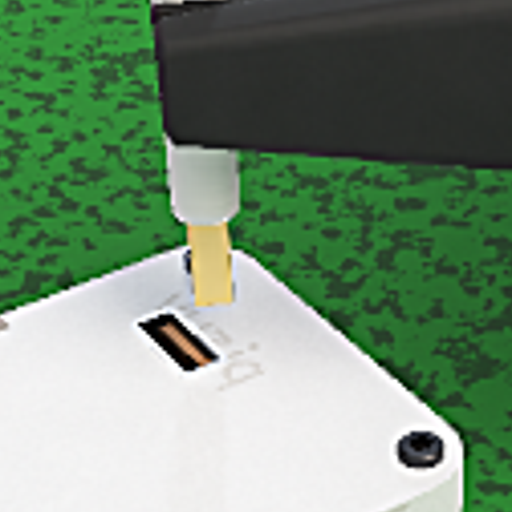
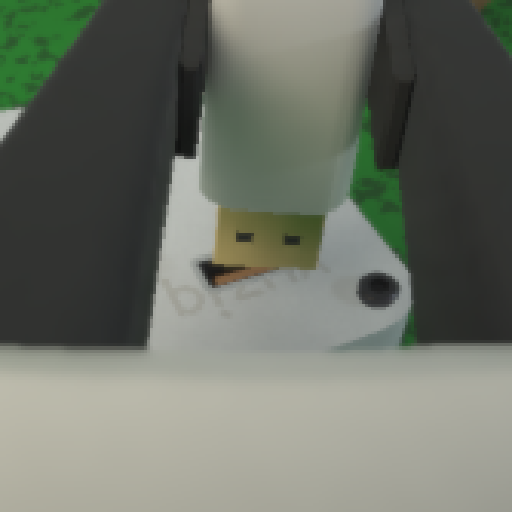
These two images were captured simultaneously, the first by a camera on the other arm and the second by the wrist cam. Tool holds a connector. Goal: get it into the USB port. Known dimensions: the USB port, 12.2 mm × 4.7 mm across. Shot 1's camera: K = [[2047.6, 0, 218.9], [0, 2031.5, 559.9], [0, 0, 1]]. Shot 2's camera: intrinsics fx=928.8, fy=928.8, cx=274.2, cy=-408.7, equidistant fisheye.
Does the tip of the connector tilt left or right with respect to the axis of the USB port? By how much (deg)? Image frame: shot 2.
0 degrees
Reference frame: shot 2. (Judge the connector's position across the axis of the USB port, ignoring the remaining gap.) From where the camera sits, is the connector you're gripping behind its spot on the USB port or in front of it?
In front
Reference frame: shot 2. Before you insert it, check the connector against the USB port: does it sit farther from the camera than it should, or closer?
Closer
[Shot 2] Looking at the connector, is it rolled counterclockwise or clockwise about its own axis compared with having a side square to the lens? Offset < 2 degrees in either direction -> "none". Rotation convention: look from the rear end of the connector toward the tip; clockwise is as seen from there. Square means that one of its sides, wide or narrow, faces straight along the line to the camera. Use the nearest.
counterclockwise
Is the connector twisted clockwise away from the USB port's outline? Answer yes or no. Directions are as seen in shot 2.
Yes
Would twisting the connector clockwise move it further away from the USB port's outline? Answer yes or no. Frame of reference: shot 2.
Yes
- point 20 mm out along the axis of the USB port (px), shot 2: [260, 158]
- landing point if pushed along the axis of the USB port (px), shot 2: [260, 291]
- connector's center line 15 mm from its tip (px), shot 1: [202, 166]
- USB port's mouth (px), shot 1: [178, 341]
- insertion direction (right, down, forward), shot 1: [0.07, 0.74, 0.67]
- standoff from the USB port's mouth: 7.6 mm
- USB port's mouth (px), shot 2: [248, 263]
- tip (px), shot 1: [211, 277]
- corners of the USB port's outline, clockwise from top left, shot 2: [196, 262], [283, 238], [300, 262], [211, 288]
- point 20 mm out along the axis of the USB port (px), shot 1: [163, 198]
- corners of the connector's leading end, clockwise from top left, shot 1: [189, 251], [226, 248], [234, 304], [195, 308]
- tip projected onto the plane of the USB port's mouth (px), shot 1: [215, 330]
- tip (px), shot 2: [264, 254]
